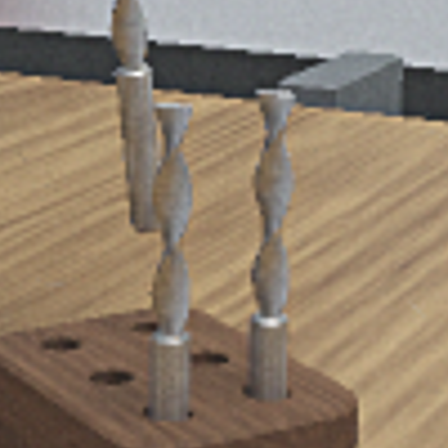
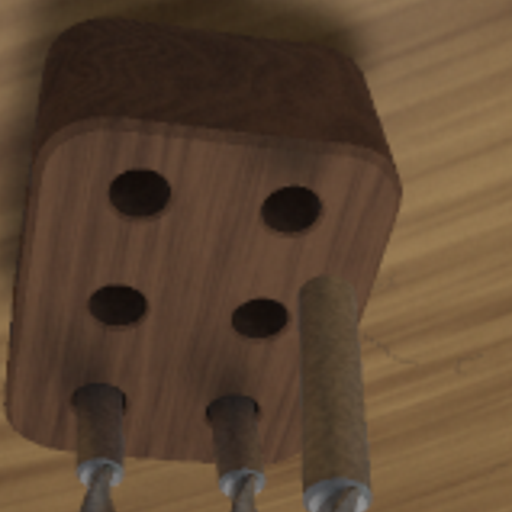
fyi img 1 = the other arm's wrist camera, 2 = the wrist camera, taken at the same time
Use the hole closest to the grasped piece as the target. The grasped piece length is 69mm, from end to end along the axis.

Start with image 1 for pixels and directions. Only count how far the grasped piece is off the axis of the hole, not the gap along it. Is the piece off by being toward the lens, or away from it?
Away from the lens, 2.8 mm.
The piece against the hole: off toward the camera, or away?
away
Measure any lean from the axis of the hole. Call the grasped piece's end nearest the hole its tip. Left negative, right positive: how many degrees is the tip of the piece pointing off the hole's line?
6°
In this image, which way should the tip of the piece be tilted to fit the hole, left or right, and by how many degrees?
Left, 6 degrees
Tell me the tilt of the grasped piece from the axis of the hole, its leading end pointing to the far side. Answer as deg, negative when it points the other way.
4
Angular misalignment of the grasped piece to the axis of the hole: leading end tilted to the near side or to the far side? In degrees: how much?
4° to the far side
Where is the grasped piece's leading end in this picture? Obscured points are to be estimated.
(149, 228)
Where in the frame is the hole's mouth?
(151, 326)
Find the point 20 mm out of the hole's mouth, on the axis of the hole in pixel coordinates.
(152, 223)
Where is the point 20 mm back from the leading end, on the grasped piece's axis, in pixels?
(138, 126)
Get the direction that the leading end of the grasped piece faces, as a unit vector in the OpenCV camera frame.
[0.11, 0.93, 0.34]
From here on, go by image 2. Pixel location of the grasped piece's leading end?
(326, 293)
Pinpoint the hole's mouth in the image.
(291, 212)
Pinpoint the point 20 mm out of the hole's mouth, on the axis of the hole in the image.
(315, 320)
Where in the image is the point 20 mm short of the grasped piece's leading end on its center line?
(333, 421)
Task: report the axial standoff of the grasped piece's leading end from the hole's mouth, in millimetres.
18.2
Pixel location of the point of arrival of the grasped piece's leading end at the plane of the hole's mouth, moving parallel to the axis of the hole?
(304, 196)
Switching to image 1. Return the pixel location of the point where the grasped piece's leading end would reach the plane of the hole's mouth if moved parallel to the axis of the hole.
(148, 321)
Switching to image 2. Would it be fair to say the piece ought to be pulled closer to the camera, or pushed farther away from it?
pushed
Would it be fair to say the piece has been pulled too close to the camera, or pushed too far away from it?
pulled
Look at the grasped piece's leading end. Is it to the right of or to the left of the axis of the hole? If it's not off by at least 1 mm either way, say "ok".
Right
